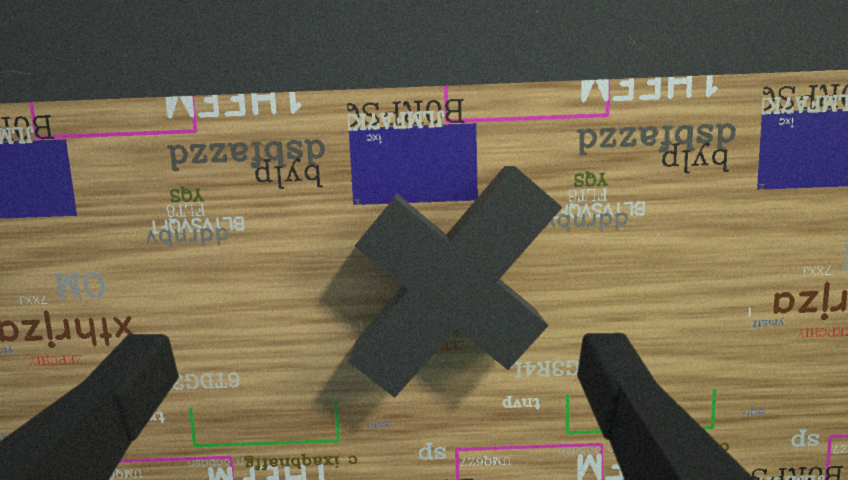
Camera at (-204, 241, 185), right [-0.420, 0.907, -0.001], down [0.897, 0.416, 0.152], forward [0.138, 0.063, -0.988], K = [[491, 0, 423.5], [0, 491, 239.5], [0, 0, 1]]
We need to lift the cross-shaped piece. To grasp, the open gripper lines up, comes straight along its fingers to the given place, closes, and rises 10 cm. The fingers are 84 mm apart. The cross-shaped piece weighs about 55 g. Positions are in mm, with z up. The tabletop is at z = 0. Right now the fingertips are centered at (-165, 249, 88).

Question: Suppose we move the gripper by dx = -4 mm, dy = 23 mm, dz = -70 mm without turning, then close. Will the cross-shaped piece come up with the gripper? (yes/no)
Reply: yes

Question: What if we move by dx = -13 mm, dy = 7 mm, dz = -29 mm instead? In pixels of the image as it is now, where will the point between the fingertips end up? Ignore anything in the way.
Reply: (431, 282)
